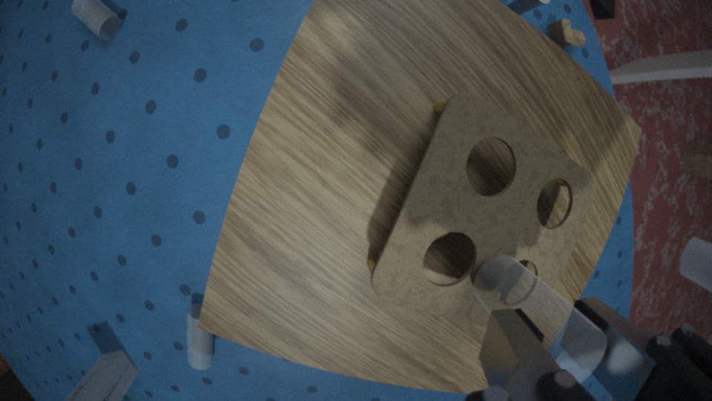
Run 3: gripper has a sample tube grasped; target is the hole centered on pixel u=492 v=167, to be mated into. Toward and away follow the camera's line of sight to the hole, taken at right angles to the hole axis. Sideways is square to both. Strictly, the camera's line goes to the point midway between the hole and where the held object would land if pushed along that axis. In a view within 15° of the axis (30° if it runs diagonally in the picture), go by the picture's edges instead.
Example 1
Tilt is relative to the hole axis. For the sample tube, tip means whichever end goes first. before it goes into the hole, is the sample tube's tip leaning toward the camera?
no
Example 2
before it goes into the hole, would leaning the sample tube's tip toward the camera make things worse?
no
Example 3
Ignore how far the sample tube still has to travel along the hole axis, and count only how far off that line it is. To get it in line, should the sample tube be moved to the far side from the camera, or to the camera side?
To the camera side, 22.0 mm.
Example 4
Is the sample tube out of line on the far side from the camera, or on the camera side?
On the far side from the camera, 22.0 mm.
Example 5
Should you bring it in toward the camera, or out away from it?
In toward the camera
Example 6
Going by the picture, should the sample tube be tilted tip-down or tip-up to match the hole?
tip-down
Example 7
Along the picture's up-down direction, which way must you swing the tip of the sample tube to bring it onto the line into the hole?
Downward
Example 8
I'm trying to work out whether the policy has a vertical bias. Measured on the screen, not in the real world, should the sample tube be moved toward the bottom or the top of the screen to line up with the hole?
Top
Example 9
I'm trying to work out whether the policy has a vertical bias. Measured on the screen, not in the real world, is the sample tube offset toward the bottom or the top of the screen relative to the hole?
Bottom
